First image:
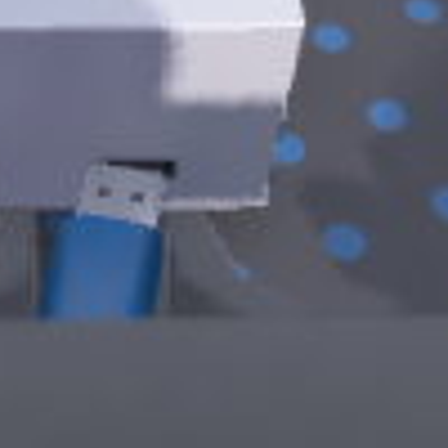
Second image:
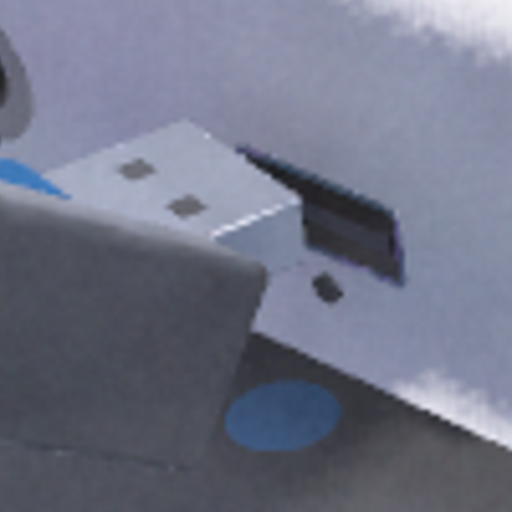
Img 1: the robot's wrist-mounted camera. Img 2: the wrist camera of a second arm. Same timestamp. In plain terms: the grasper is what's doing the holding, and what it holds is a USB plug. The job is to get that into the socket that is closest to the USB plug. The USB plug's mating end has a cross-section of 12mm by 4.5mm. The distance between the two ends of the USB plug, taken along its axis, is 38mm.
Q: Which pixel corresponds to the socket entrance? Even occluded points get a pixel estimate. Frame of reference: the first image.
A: (136, 169)
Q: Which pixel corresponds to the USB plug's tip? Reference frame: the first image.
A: (126, 176)
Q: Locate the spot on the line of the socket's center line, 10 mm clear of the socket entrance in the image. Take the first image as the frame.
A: (138, 219)
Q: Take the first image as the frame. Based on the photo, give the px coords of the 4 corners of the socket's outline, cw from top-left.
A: (98, 160), (174, 160), (172, 177), (98, 178)
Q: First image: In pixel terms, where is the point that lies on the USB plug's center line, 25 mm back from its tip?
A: (95, 307)
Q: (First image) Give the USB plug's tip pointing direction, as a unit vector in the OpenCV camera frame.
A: [0.21, -0.72, 0.66]
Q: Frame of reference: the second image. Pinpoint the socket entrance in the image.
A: (319, 215)
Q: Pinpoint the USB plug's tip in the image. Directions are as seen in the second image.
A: (247, 188)
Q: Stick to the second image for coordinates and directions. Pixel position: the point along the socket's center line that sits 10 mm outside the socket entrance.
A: (202, 297)
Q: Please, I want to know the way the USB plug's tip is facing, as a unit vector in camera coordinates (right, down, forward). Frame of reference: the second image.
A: [0.77, -0.37, 0.52]
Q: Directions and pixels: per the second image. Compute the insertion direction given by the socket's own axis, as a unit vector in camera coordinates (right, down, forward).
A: [0.62, -0.50, 0.60]
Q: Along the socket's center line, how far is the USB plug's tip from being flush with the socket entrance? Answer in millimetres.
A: 3.9 mm
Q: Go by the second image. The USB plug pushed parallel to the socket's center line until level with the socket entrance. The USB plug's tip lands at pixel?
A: (292, 157)
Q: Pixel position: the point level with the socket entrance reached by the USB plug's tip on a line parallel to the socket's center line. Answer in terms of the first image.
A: (126, 156)
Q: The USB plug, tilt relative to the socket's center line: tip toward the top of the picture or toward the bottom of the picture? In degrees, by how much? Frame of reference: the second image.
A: Down, 11°
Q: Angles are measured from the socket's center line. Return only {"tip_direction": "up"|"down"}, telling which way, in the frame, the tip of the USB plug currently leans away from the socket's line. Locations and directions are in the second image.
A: {"tip_direction": "down"}
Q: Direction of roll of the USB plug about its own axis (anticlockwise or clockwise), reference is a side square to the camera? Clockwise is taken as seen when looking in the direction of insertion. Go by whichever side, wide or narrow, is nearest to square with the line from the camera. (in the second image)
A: Clockwise
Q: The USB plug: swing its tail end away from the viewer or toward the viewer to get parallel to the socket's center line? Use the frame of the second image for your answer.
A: Toward
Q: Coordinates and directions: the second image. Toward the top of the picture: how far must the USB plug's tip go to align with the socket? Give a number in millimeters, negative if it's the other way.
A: -3.7
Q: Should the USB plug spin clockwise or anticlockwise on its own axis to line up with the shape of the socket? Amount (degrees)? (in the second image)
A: 0°
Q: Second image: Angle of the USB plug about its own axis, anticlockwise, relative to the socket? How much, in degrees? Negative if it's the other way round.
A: 0
